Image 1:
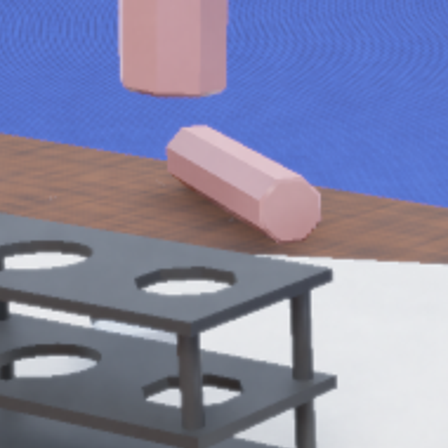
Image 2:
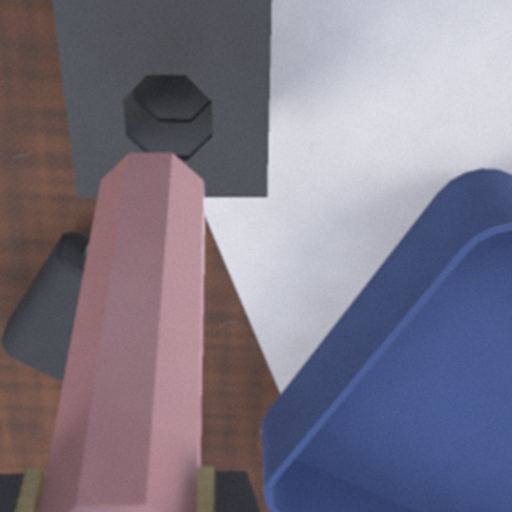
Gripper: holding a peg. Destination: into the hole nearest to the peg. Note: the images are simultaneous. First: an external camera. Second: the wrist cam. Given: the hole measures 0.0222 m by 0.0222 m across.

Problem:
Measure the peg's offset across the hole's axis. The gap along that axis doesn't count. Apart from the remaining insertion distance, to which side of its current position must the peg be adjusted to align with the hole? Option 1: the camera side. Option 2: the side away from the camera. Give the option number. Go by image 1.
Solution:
2
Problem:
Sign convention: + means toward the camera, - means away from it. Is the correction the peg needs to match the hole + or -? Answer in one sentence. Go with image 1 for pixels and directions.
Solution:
The correction is -.
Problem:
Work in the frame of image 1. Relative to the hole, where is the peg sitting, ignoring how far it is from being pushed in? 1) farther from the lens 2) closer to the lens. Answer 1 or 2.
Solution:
2
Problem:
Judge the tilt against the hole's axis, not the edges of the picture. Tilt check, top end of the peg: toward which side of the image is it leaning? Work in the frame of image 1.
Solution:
Right
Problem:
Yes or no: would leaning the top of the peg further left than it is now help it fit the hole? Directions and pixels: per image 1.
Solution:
yes
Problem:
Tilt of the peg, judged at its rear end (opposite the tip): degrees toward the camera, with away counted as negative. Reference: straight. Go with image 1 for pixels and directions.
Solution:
3°
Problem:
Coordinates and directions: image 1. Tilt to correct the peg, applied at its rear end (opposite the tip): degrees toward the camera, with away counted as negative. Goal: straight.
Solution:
-3°
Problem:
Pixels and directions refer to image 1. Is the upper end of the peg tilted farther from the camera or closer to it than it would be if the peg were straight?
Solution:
closer
